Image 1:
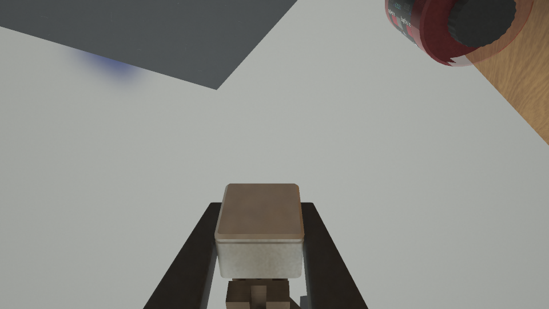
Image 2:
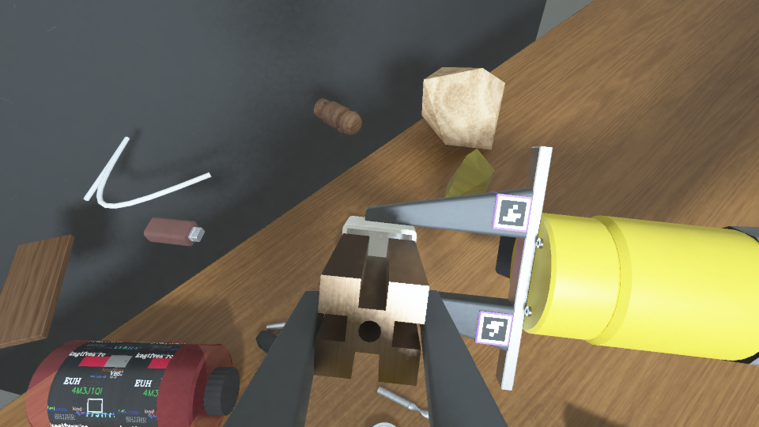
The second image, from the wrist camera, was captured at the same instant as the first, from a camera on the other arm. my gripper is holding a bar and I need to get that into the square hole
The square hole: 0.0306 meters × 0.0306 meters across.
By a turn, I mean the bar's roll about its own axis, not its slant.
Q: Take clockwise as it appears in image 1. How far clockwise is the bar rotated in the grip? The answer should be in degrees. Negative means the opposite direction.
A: -7
